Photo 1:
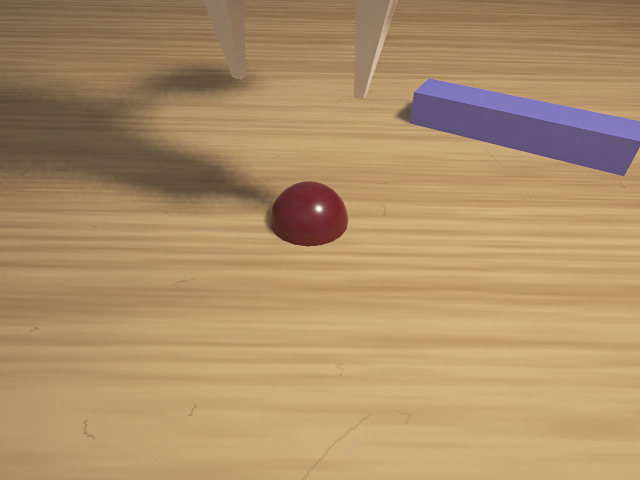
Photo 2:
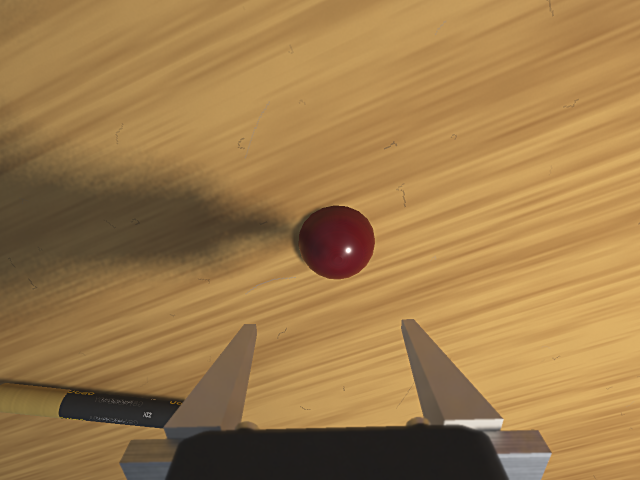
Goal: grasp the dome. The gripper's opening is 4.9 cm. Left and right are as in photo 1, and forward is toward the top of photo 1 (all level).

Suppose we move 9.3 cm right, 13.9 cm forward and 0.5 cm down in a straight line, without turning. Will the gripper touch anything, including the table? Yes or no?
No
